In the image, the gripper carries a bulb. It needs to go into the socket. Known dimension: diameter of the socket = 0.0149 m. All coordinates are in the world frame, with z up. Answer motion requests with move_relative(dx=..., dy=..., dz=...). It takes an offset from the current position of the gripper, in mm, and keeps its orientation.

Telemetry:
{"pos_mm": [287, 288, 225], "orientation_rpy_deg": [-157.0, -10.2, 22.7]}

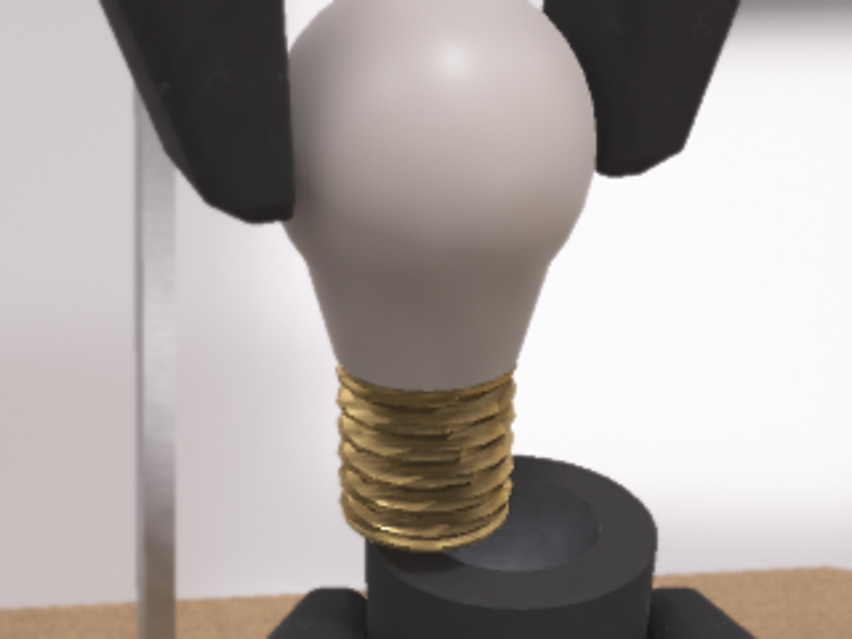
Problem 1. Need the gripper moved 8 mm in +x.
move_relative(dx=8, dy=0, dz=0)
